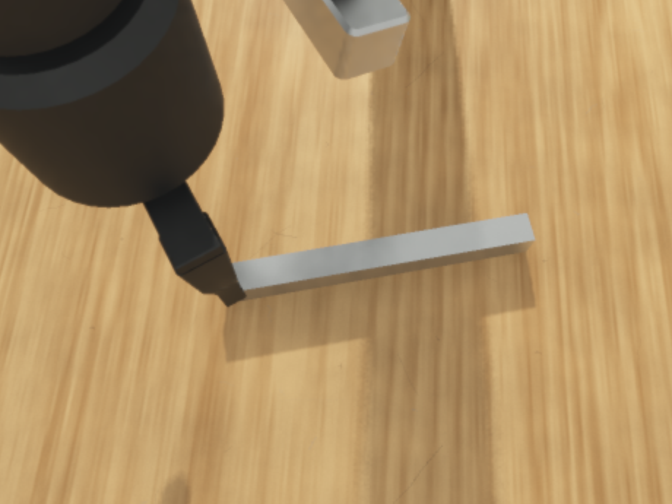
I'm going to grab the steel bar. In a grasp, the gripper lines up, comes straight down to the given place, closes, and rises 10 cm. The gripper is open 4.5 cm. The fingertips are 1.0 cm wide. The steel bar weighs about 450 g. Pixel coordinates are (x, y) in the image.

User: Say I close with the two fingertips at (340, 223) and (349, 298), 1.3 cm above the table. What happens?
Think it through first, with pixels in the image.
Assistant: Way in: clear.
The fingers overlap it by 0.7 cm from their tips.
Width at the pads: 1.6 cm
Once gripped, the pads press on it head-on.
Weight: about 450 g
Center of mass: (379, 257), 2.0 cm horizontally from the middle of where it's gripped
The pads can hold that.
Answer: It's held firmly, and lifts cleanly.
